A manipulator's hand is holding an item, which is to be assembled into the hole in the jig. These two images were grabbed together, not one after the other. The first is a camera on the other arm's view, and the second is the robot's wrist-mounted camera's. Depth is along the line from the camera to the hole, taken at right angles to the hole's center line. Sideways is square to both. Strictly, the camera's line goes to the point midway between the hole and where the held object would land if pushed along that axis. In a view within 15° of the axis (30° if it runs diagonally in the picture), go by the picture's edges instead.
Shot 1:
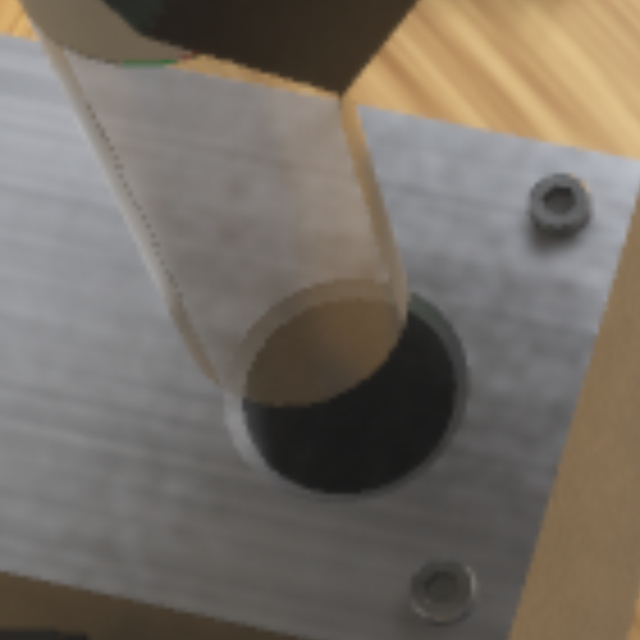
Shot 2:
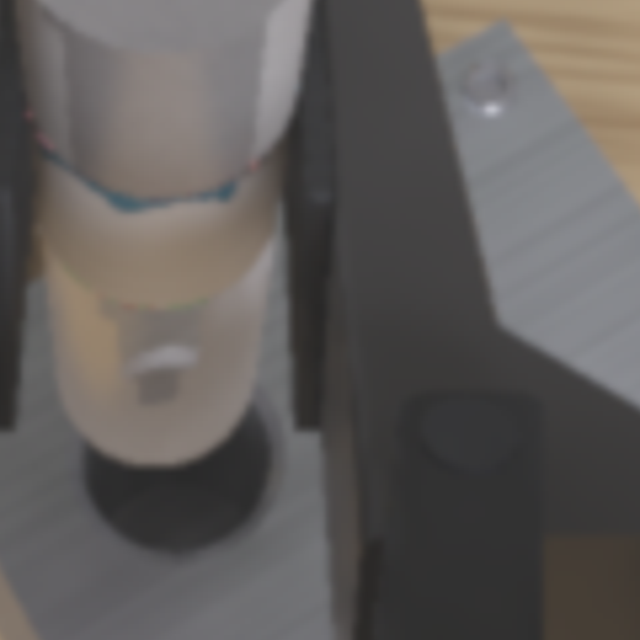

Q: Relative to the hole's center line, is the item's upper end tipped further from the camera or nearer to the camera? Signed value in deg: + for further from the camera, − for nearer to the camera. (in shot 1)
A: +2
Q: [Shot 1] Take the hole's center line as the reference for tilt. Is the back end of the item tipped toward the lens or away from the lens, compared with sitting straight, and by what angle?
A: Away from the lens, 2°
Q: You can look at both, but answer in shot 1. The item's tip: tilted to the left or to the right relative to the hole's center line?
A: left
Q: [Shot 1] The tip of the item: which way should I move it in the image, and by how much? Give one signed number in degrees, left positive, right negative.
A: -3°
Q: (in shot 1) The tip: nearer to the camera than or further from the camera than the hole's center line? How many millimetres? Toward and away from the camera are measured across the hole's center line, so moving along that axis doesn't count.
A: 1.9 mm nearer
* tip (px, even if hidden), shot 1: [296, 310]
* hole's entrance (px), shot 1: [346, 388]
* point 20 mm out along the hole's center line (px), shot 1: [290, 272]
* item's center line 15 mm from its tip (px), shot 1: [254, 199]
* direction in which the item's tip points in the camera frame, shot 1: [-0.01, 0.42, 0.91]
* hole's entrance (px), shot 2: [176, 453]
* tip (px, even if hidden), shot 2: [156, 368]
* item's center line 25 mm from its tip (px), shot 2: [157, 272]
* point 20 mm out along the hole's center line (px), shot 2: [176, 378]
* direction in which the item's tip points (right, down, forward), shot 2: [-0.06, 0.47, 0.88]
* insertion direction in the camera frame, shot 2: [-0.05, 0.52, 0.85]
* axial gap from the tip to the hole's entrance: 18.4 mm
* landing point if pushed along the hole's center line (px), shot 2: [158, 438]
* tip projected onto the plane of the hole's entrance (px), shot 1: [347, 413]
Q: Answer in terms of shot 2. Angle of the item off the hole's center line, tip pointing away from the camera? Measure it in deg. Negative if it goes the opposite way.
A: +3
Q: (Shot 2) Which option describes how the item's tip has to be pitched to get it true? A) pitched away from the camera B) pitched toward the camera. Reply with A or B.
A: B
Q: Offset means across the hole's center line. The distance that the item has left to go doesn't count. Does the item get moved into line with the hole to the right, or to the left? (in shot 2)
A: right
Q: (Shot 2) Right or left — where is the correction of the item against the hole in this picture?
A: Right
